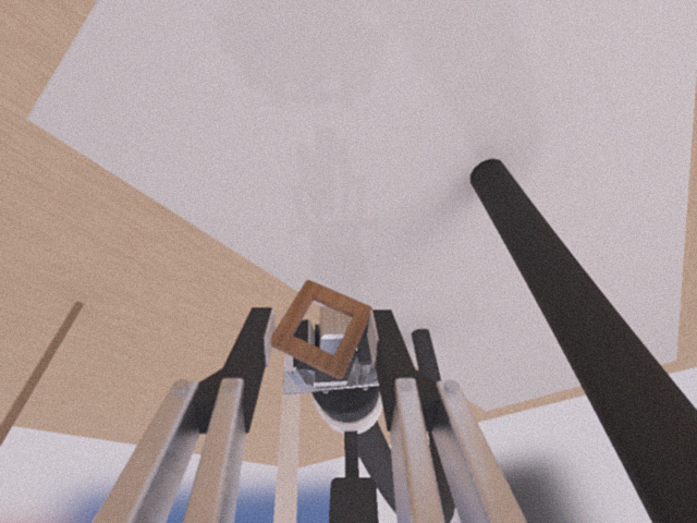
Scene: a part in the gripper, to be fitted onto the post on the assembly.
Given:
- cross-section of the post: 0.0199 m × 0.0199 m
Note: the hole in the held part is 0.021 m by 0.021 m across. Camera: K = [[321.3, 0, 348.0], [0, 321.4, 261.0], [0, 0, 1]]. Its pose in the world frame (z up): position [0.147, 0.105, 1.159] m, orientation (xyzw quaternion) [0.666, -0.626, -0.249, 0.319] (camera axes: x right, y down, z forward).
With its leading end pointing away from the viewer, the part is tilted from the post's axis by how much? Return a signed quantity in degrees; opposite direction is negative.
+0.5

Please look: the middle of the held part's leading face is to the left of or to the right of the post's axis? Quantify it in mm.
left, 7.1 mm

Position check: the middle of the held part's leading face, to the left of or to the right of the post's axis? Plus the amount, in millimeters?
left, 7.1 mm

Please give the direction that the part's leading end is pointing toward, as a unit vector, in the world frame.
[-0.99, -0.04, -0.15]

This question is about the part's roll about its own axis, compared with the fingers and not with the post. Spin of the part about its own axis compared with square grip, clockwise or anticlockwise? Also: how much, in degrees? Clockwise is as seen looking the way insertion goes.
clockwise, 25.4°

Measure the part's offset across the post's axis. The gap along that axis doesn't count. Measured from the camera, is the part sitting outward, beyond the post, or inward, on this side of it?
Inward

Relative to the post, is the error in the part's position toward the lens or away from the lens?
Toward the lens

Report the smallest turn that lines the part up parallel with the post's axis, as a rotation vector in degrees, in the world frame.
[0, 0, -2]

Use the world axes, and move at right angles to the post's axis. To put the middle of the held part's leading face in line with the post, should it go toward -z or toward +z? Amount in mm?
-z, 15.6 mm

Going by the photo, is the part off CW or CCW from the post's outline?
It's off 28.5° CW.

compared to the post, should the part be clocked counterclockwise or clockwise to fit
counterclockwise
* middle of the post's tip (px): [338, 320]
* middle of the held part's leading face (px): [323, 328]
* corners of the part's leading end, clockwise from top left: [307, 283], [372, 312], [341, 380], [269, 345]
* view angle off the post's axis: 23.9°
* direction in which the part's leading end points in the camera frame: [-0.06, 0.56, 0.83]
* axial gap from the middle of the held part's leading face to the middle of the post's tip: 27.3 mm
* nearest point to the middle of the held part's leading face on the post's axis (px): [342, 297]
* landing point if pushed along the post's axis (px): [321, 348]
